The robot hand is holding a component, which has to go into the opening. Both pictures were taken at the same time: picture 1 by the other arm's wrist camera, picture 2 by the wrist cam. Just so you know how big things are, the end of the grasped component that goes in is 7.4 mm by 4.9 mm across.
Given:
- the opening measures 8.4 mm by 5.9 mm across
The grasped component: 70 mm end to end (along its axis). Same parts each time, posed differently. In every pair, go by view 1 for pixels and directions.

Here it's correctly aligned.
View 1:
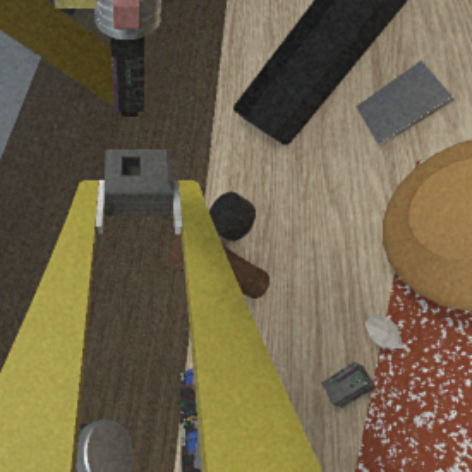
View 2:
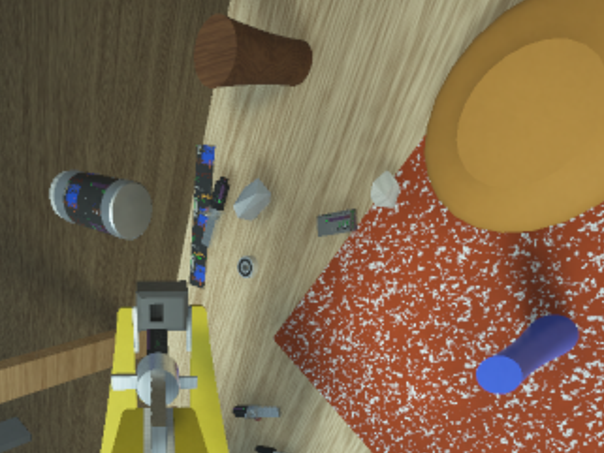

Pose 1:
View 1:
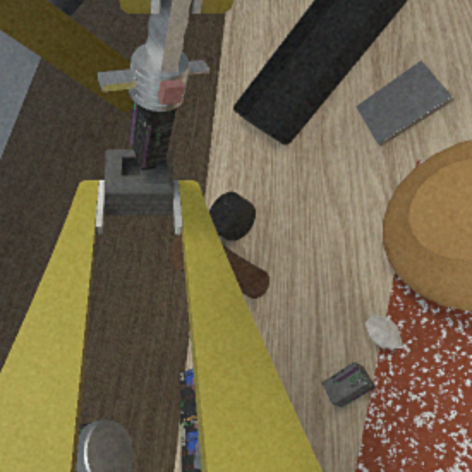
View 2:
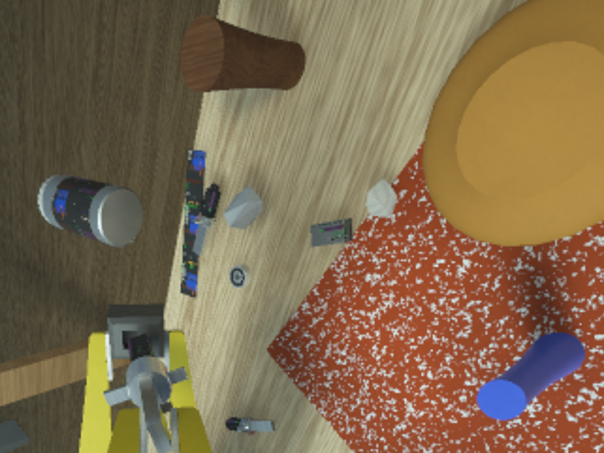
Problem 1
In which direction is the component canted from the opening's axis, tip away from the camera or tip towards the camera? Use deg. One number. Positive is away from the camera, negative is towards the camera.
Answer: -3
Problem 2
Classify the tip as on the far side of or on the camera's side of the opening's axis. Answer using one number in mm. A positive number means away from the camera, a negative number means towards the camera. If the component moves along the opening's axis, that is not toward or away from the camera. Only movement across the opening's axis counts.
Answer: -1.1
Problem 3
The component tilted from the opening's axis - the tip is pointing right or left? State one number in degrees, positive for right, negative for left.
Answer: -6
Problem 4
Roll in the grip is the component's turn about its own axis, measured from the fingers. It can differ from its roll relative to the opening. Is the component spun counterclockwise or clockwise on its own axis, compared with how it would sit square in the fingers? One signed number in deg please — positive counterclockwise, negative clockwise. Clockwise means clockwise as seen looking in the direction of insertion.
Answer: 18
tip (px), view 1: (144, 162)
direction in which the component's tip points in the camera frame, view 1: [-0.10, 0.62, 0.78]
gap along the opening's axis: 3.1 mm

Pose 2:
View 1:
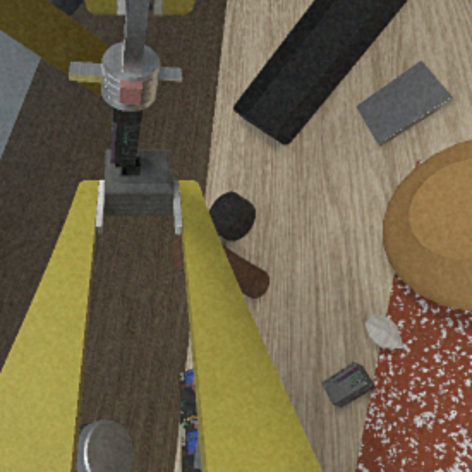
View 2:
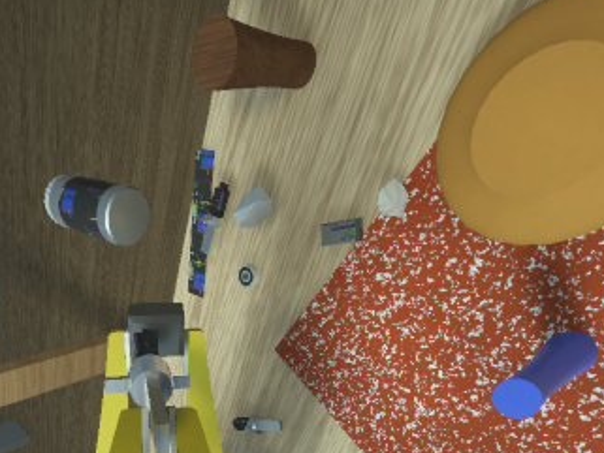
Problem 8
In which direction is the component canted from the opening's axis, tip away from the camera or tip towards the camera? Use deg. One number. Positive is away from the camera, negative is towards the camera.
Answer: -1
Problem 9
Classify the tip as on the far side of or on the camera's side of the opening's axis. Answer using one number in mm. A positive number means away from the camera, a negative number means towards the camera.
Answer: 0.2
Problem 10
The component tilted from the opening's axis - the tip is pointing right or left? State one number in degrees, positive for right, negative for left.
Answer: -6
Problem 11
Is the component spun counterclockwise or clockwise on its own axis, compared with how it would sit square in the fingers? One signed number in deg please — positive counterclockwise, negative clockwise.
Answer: 0
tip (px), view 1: (122, 160)
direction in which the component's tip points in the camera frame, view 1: [-0.10, 0.60, 0.79]
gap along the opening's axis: 3.1 mm

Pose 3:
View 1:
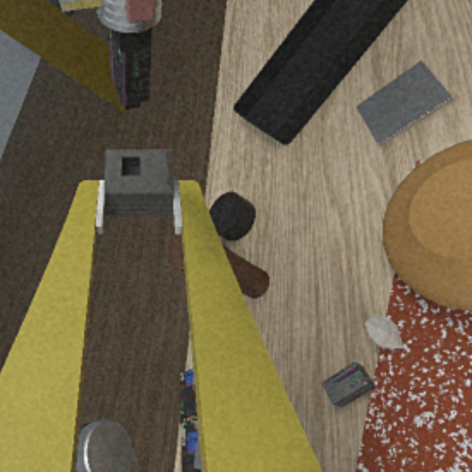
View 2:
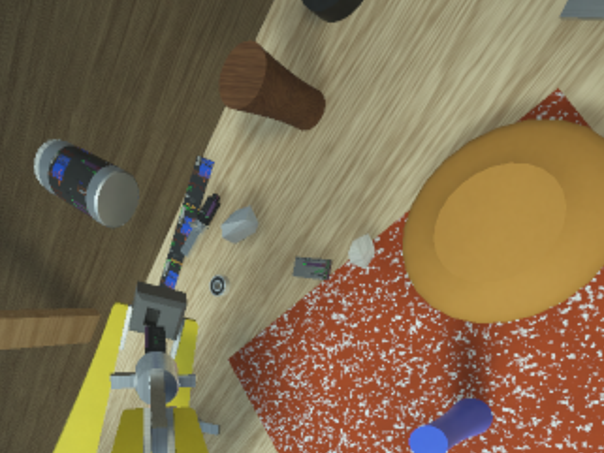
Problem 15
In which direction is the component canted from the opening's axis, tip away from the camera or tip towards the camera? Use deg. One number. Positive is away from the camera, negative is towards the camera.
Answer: 1
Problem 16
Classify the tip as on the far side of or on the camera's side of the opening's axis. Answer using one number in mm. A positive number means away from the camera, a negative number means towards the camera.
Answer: 3.9
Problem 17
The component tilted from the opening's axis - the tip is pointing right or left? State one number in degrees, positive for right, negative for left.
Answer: -1
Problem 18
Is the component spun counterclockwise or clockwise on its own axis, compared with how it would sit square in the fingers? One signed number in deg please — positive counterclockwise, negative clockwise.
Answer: 0
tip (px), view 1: (129, 101)
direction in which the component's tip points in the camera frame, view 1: [-0.01, 0.57, 0.82]
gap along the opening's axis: 25.6 mm

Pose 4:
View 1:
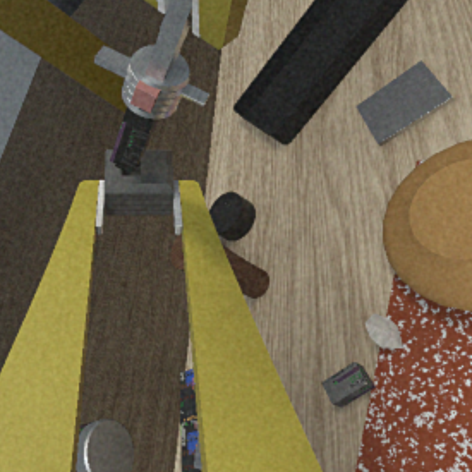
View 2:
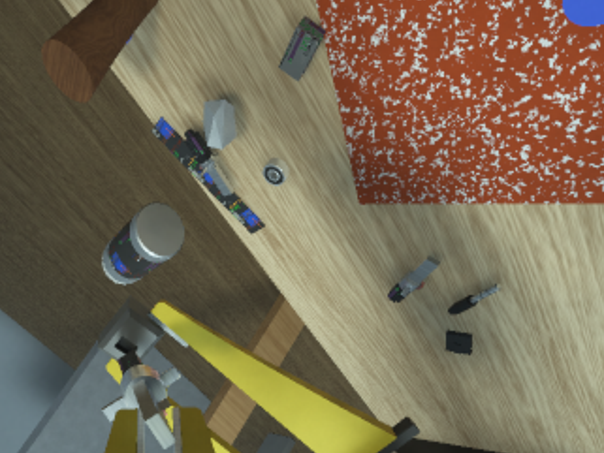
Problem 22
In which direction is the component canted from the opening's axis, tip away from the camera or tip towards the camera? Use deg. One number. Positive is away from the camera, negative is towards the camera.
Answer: 1
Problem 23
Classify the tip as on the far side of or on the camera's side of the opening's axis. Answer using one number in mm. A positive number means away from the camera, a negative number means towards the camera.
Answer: -4.8
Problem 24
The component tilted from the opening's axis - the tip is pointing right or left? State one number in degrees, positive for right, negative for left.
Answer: -15
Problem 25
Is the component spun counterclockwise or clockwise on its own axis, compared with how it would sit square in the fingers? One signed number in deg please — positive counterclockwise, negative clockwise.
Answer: 30
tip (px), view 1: (125, 163)
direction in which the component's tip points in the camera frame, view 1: [-0.25, 0.55, 0.80]
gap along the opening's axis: 7.2 mm
